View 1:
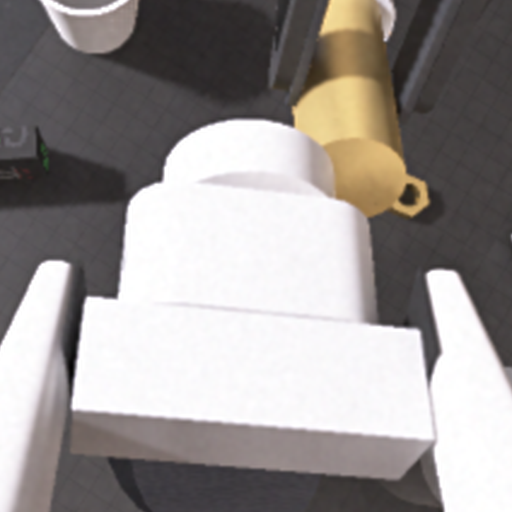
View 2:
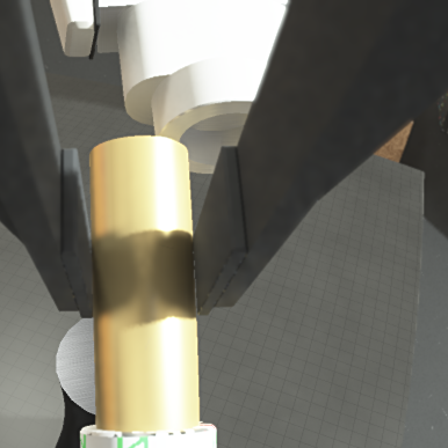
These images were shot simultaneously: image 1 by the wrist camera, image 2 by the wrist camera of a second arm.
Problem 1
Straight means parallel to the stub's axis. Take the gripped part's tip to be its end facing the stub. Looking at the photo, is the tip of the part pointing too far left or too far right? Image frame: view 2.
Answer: It's pointing too far right.
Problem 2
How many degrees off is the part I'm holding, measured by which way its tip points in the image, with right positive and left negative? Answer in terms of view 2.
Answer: 3.9°
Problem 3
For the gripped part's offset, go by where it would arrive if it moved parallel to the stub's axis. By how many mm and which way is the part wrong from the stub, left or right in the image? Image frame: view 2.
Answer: 18.7 mm right
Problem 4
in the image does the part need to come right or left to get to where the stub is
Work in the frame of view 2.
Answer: left
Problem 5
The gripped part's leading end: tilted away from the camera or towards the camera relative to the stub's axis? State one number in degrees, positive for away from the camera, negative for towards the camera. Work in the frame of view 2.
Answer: -9.2
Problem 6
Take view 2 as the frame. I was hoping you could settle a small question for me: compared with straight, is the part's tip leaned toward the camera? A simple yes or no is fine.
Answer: Yes
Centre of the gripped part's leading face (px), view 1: [249, 176]
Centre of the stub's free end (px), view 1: [350, 181]
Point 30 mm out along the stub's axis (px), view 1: [361, 306]
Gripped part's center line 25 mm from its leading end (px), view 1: [248, 296]
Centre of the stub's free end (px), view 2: [138, 154]
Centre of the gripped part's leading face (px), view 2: [228, 140]
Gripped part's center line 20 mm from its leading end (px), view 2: [213, 67]
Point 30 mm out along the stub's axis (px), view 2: [132, 33]
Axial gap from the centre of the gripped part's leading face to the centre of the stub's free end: 3.1 mm
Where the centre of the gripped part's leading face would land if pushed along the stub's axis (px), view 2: [229, 154]
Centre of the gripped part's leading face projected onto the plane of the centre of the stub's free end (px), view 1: [249, 165]
